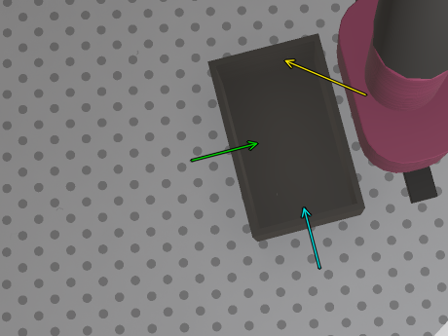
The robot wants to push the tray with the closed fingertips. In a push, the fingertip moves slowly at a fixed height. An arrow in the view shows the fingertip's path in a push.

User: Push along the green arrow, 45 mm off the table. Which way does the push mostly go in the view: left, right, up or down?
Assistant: right

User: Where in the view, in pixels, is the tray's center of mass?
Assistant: [287, 142]

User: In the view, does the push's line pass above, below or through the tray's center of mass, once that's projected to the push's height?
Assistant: Through it

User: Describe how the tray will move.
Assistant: It slides along with almost no turn.
